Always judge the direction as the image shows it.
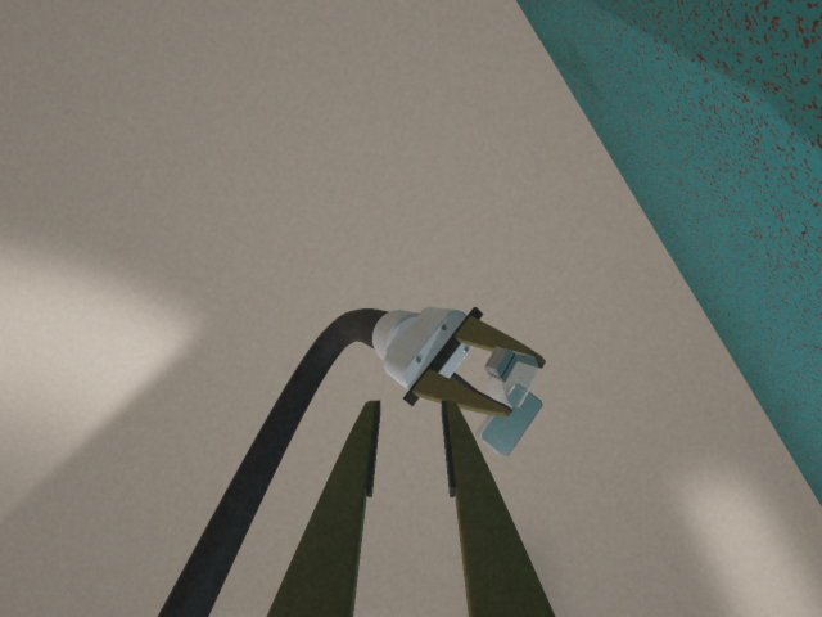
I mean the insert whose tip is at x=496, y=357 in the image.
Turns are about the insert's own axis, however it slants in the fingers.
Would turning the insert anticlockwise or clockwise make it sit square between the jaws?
Clockwise

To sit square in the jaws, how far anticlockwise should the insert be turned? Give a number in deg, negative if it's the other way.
-7
